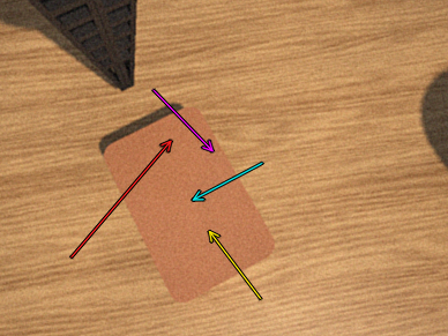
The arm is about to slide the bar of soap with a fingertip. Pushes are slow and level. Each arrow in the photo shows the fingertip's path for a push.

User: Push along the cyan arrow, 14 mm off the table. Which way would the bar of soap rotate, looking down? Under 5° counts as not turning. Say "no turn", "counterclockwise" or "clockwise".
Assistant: no turn
